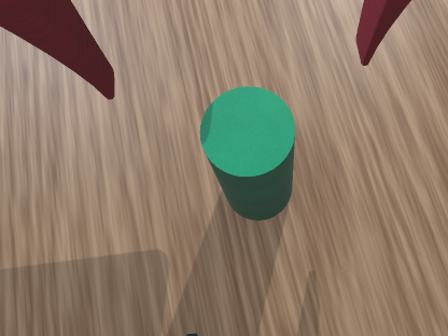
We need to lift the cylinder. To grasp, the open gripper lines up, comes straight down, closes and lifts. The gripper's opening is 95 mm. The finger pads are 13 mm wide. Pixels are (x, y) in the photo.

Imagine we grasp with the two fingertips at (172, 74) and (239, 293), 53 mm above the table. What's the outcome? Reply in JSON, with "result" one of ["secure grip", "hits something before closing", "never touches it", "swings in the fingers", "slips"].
{"result": "slips"}
